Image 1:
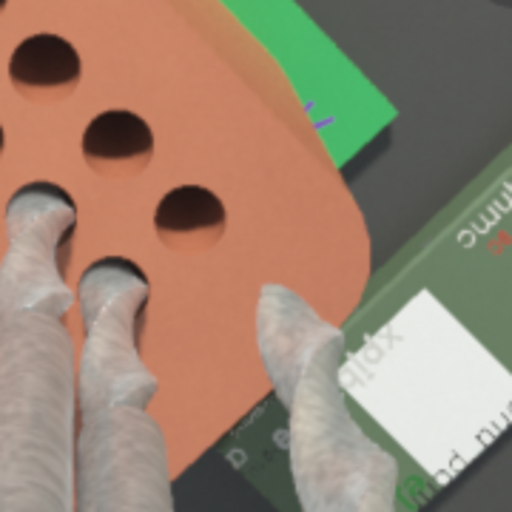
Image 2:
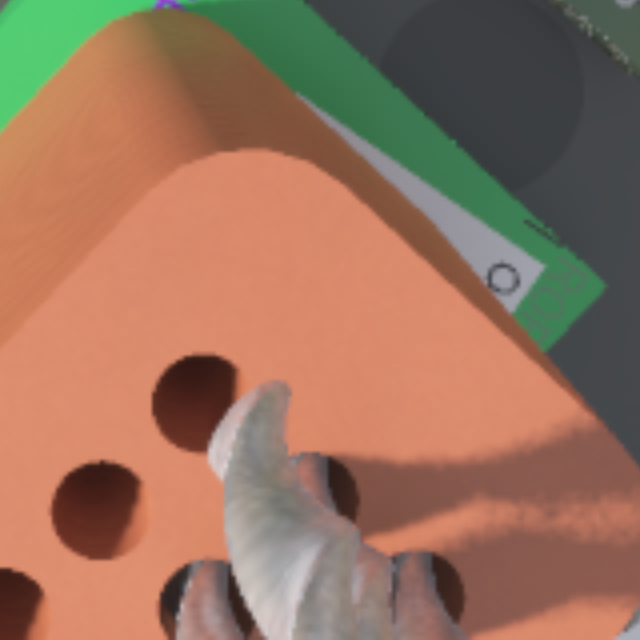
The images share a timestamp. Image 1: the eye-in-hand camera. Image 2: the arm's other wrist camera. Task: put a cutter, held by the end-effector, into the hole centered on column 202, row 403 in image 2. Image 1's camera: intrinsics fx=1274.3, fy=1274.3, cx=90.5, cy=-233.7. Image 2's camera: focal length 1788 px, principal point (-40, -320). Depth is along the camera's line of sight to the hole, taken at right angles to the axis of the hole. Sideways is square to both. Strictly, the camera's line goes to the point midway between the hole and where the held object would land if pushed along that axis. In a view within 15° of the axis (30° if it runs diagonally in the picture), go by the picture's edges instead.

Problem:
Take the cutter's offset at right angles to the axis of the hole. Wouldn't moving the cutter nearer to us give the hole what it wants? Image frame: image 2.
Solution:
No
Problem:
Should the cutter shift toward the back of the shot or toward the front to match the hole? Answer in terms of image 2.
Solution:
Toward the back
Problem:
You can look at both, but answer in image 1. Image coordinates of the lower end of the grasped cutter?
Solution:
(292, 314)
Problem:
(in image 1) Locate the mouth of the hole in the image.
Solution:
(190, 220)
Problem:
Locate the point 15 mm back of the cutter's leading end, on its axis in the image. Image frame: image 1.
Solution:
(322, 405)
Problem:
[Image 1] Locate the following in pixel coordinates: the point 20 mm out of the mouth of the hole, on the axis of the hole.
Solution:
(209, 311)
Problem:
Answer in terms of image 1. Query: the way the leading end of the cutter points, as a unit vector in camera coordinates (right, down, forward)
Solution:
[0.00, -0.04, 1.00]
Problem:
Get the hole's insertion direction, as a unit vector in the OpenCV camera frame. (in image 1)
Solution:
[-0.01, -0.05, 1.00]
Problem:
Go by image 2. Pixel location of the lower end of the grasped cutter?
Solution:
(249, 426)
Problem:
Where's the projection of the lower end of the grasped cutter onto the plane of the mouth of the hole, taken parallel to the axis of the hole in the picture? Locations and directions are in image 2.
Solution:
(200, 305)
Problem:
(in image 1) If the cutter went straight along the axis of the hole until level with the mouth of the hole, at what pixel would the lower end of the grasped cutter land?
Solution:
(261, 222)
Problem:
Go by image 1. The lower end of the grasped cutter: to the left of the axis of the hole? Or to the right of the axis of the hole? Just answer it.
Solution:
Right
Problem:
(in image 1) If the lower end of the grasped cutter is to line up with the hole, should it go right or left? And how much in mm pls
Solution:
7 mm left
